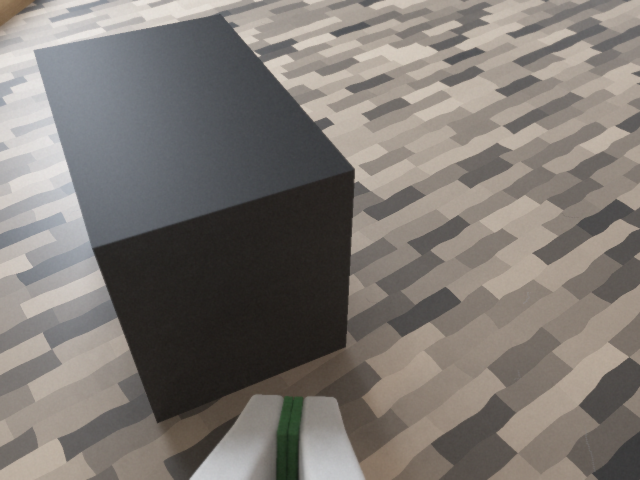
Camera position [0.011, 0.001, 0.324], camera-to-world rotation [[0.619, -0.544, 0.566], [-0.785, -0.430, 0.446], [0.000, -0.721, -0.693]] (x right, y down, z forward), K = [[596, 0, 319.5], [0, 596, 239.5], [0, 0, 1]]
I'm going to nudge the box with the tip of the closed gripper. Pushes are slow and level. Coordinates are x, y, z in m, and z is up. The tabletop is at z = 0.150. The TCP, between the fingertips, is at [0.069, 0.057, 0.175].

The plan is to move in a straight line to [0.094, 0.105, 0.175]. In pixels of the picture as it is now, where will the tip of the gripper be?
[229, 294]

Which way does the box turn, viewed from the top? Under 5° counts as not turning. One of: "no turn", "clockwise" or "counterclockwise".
no turn

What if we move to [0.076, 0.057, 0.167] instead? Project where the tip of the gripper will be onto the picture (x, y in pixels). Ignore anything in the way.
[309, 428]

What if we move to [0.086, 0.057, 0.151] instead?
[329, 431]

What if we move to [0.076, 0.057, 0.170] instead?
[308, 422]

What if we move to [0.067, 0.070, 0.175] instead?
[249, 410]
